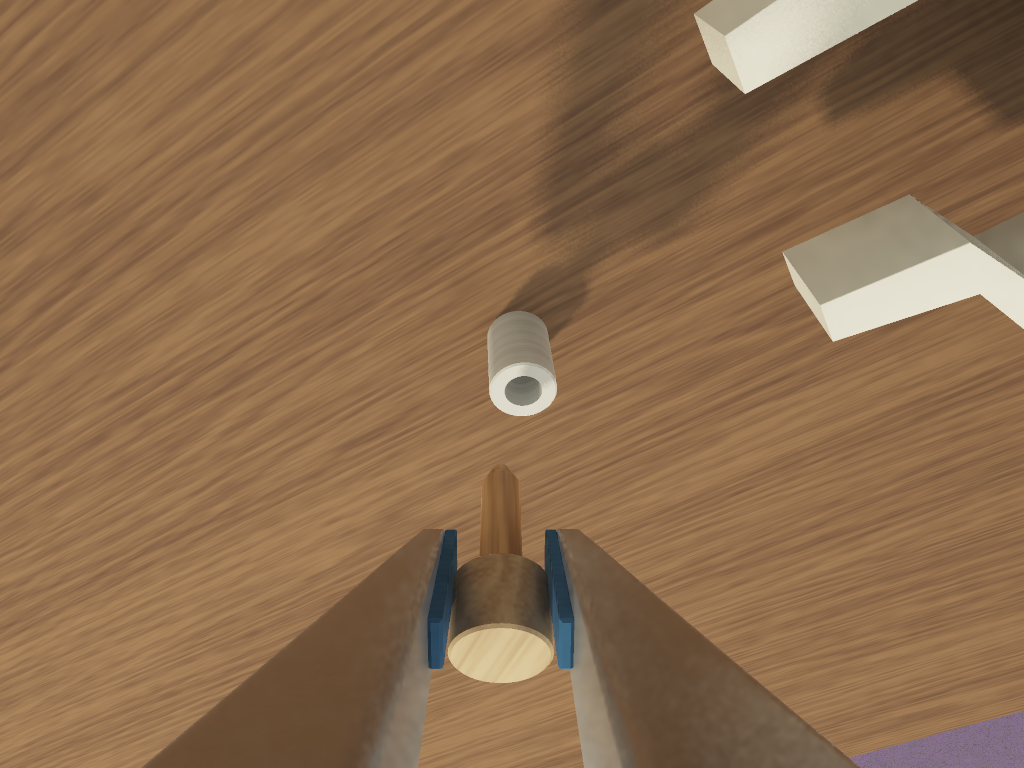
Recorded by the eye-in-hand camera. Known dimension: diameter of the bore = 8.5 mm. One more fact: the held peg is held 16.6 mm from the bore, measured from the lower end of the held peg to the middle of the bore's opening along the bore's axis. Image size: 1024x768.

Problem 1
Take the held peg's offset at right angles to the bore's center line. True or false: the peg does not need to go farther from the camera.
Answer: True

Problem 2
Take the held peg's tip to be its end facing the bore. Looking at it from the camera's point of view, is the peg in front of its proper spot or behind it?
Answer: behind

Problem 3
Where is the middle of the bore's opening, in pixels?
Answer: (523, 391)

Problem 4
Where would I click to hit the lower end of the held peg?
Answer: (500, 469)

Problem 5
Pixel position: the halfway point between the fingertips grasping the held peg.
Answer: (500, 548)

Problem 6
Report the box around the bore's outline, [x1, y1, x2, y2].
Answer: [504, 376, 542, 405]

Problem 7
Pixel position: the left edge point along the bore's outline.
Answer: (504, 392)

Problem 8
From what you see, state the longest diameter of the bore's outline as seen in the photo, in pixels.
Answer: 38

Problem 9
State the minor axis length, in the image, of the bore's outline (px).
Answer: 30

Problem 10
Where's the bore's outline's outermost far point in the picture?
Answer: (524, 405)

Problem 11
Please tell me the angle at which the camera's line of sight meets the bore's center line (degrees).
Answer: 38.2

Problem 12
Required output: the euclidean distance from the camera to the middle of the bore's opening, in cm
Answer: 14.7 cm

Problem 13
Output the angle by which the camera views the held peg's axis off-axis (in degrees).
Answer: 44.8

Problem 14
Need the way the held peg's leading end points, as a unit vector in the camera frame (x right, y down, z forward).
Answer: [0.00, -0.60, 0.80]

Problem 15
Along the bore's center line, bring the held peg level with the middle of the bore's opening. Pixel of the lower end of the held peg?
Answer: (498, 418)
